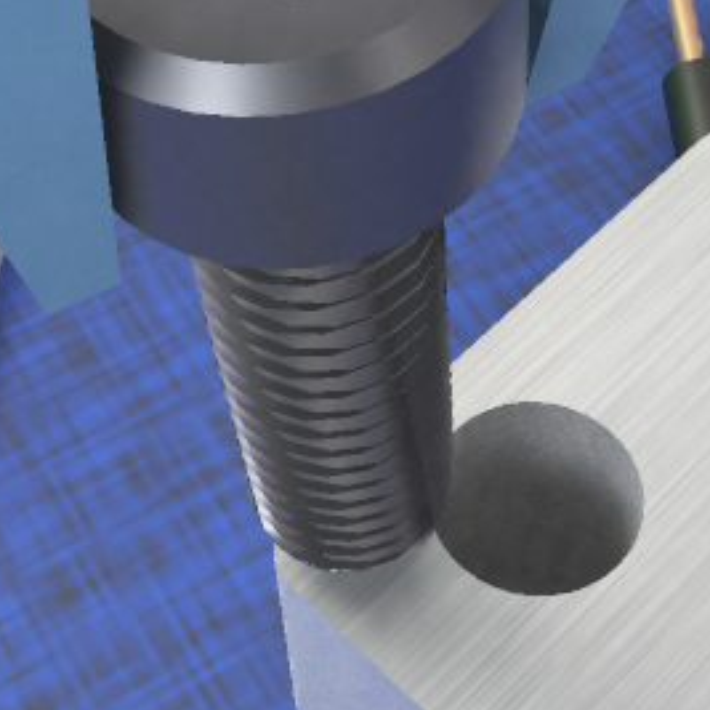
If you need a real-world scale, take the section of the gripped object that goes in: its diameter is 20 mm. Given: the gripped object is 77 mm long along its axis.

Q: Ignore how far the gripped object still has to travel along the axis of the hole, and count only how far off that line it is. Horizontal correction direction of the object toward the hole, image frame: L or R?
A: R
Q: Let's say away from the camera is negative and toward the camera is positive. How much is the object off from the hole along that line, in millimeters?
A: +2.4 mm
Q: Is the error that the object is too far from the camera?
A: No
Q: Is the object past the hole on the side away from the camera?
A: No
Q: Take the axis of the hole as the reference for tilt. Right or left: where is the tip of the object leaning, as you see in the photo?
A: right
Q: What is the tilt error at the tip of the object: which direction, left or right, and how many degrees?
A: Right, 2°
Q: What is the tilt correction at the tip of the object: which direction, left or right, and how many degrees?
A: Left, 2°
